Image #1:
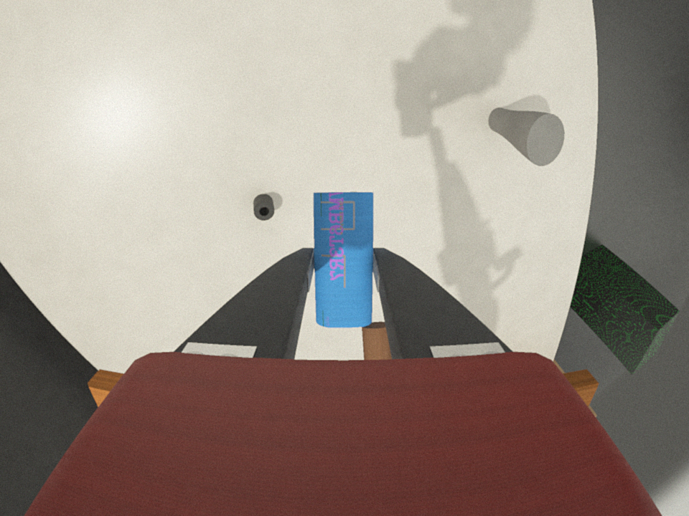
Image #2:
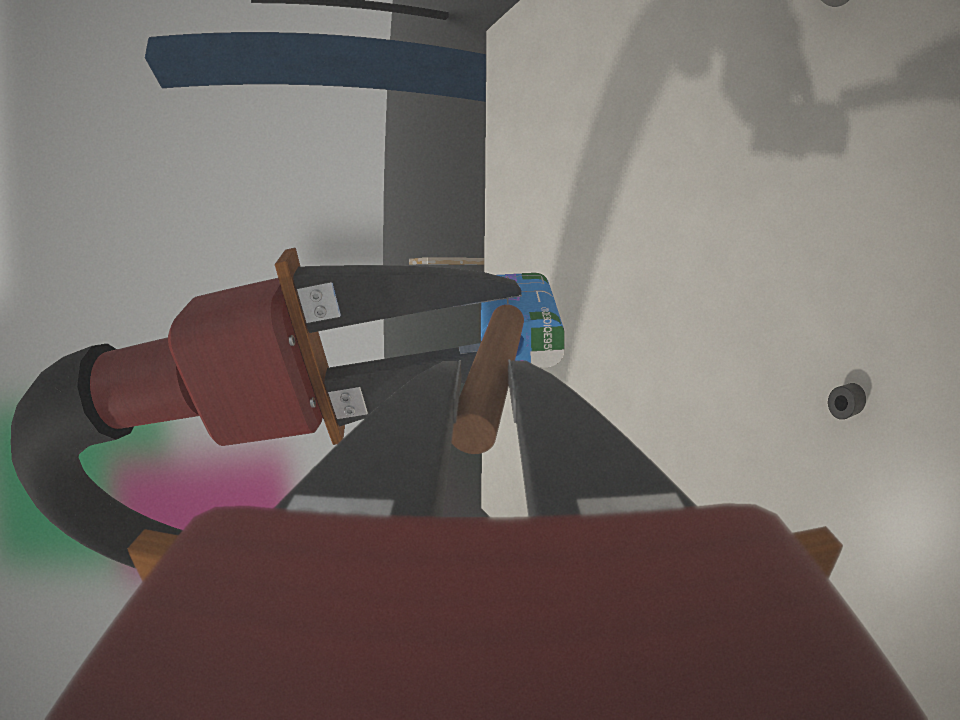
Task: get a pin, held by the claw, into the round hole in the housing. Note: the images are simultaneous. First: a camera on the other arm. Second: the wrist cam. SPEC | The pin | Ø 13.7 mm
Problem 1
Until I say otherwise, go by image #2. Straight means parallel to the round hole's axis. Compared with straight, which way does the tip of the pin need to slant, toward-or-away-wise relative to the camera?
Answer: Toward the camera
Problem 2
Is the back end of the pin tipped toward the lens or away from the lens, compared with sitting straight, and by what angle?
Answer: Toward the lens, 4°
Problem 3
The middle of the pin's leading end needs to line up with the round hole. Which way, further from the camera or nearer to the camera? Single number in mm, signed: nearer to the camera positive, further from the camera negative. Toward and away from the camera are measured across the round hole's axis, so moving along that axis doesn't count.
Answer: -14.0
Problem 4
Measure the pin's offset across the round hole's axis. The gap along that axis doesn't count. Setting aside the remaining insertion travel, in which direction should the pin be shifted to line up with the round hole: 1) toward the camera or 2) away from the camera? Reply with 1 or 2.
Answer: 2
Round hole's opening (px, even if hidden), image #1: (345, 317)
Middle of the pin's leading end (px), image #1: (376, 325)
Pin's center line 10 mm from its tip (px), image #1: (377, 345)
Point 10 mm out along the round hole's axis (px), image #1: (345, 337)
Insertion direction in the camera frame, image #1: [0.00, -0.98, -0.19]
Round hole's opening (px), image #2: (509, 344)
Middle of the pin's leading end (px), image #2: (507, 319)
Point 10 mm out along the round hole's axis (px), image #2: (510, 356)
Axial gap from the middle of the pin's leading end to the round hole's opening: 3.9 mm
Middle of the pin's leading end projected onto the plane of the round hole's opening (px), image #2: (507, 315)
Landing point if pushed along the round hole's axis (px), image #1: (376, 317)
